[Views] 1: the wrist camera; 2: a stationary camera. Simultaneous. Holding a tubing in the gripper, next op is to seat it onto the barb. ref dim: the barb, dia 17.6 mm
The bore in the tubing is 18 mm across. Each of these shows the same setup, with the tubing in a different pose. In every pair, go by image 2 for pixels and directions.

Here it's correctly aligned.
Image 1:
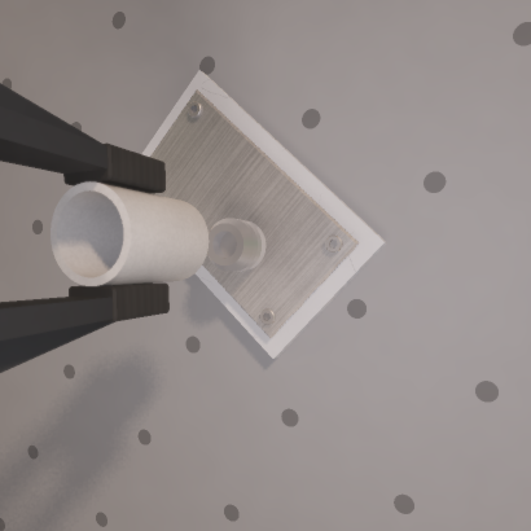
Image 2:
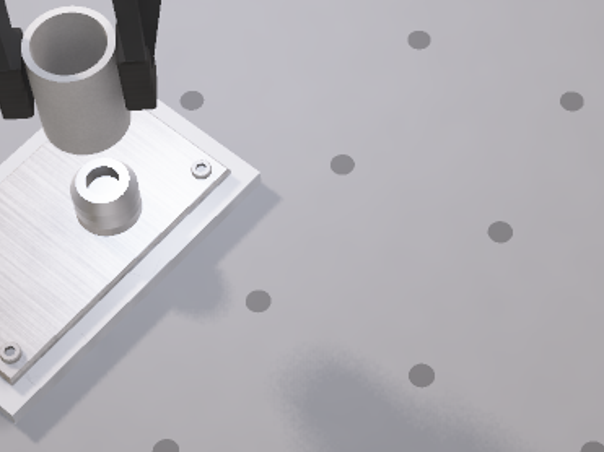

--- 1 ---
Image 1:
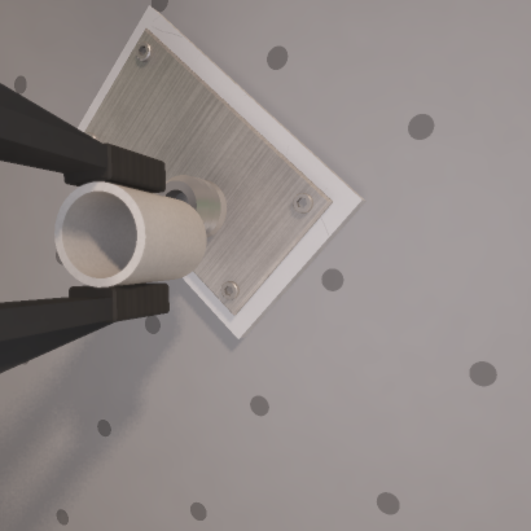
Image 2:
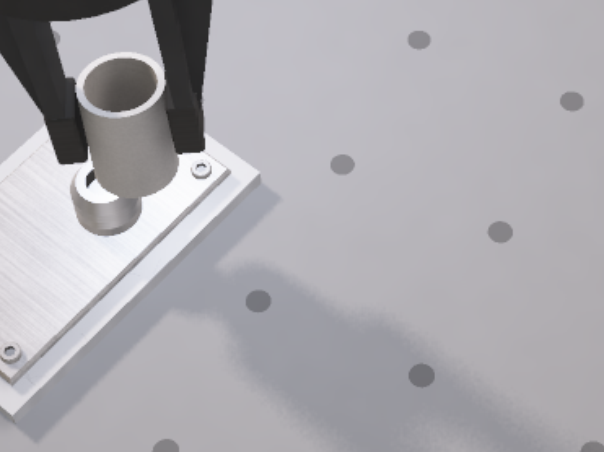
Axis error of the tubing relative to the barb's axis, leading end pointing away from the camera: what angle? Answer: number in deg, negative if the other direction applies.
-8
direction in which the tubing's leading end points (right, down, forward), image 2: [0.04, 0.64, 0.76]
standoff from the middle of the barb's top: 4.4 mm

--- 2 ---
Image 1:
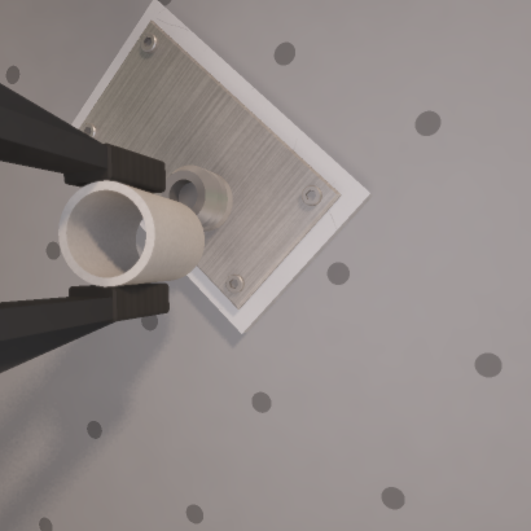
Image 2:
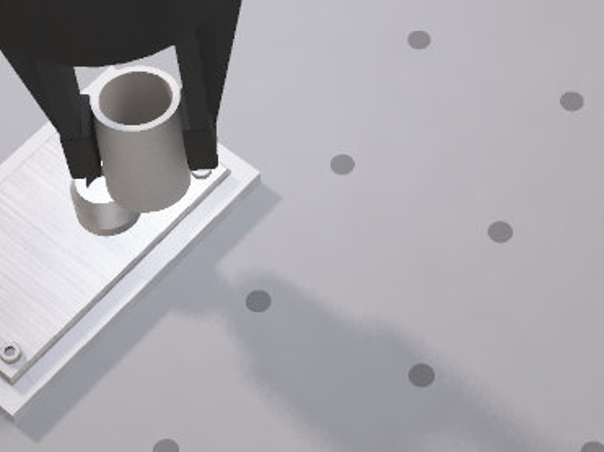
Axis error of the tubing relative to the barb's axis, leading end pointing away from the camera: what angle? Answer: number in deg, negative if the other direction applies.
-8
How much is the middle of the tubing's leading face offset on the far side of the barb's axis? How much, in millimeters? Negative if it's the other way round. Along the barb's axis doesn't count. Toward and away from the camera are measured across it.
-5.5
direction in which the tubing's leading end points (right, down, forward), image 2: [0.02, 0.66, 0.75]
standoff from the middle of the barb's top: 3.4 mm
